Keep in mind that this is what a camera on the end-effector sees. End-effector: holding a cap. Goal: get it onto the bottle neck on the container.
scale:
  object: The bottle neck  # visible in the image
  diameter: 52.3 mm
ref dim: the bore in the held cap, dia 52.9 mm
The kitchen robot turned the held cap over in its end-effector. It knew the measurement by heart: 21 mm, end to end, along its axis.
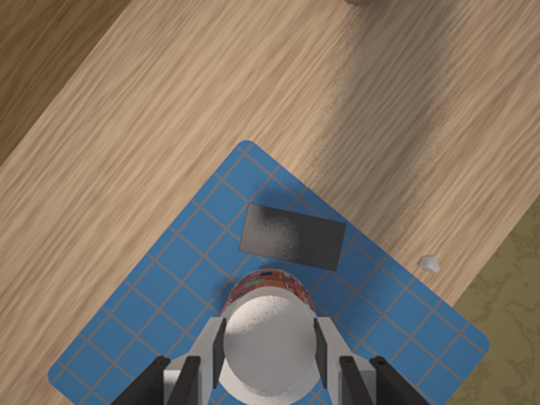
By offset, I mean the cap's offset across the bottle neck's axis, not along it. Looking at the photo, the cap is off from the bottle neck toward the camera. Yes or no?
Yes
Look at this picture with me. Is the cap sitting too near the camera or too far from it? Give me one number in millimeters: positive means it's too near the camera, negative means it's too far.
+37.2 mm
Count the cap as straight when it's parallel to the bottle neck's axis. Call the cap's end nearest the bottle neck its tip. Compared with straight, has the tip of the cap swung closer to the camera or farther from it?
farther
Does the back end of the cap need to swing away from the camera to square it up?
Yes
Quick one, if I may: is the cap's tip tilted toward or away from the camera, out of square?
Away
